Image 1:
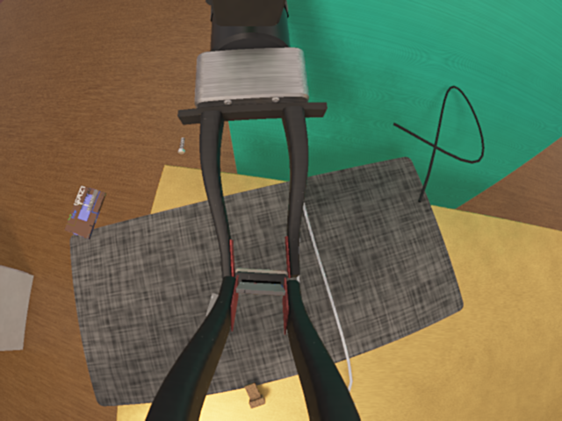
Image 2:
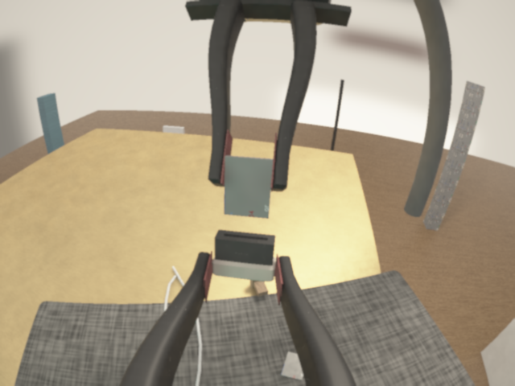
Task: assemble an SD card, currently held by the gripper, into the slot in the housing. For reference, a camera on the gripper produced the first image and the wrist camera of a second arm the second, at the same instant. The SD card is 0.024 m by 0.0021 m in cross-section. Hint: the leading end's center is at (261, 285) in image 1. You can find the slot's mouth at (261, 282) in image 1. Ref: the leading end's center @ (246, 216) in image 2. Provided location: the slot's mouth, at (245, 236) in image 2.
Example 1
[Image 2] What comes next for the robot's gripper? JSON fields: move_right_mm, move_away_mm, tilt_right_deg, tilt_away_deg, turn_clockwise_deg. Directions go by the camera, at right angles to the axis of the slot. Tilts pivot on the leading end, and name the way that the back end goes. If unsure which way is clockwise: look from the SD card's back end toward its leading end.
{"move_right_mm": 0.0, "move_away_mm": 0.0, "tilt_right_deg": 0, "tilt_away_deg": 0, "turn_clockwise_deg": 0}
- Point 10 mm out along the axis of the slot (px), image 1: (261, 284)
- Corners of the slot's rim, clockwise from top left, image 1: (241, 279), (281, 281), (280, 286), (241, 283)
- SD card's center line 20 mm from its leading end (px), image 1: (260, 289)
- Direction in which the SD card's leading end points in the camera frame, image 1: [-0.06, 0.14, 0.99]
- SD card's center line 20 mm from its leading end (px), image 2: (248, 180)
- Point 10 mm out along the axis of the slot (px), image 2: (246, 220)
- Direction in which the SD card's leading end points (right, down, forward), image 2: [-0.06, 0.94, 0.33]
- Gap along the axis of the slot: 12.9 mm
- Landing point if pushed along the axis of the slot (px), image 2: (245, 236)
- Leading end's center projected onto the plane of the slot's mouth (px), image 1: (261, 282)
